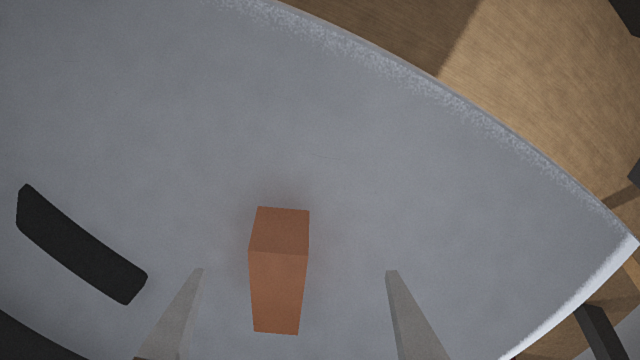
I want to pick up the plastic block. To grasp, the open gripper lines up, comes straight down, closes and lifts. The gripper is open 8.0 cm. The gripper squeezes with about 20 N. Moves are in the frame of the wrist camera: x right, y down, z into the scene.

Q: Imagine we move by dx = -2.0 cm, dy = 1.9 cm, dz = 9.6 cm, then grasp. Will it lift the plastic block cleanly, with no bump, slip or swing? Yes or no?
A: Yes

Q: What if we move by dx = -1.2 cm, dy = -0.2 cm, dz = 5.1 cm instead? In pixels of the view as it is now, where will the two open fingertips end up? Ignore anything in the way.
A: (216, 244) and (348, 245)

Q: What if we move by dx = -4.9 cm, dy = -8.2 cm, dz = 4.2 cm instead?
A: (157, 113) and (284, 107)
